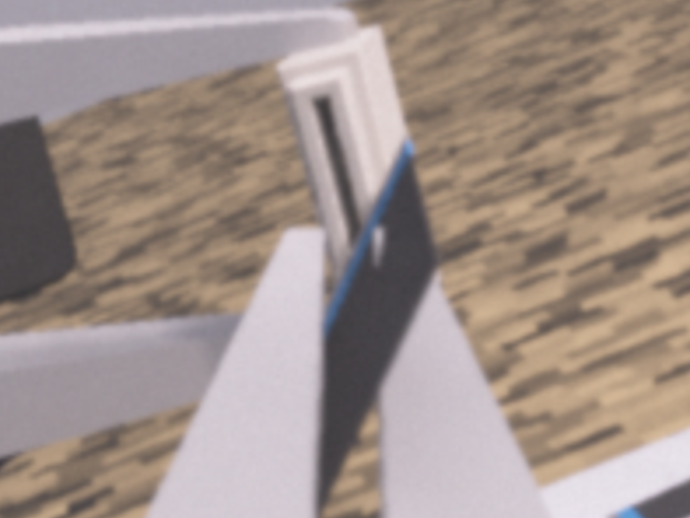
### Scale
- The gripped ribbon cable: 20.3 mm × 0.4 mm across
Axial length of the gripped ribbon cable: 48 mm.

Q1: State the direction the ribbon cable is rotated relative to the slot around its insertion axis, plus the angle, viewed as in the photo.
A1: clockwise, 38°
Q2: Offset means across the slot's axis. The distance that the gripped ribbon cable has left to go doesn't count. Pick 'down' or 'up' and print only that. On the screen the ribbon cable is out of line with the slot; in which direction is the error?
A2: down
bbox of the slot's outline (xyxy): [310, 96, 385, 322]
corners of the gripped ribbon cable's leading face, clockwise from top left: [402, 138], [406, 140], [319, 330], [315, 328]
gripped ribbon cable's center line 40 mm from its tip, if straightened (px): [293, 387]
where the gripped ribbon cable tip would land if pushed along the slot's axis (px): [361, 232]
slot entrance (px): [348, 212]
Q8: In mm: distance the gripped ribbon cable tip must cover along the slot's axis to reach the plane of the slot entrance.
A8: Hard to tell from nearly end-on: about 0 to 13 mm. A side view would settle it.
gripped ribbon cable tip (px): [360, 236]
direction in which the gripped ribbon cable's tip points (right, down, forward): [0.04, -0.25, 0.97]
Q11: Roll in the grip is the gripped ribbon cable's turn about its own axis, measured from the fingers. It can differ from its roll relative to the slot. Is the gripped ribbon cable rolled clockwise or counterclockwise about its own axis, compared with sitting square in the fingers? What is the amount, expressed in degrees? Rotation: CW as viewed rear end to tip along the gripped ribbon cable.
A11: clockwise, 24°
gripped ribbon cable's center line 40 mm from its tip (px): [364, 375]
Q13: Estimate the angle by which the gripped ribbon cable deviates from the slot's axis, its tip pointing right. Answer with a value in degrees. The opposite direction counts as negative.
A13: -7
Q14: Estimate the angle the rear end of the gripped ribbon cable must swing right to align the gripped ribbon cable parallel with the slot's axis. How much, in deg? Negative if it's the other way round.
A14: -7
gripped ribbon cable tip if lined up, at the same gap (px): [346, 215]
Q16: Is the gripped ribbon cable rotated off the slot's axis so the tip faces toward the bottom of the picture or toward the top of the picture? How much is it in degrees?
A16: down, 1°
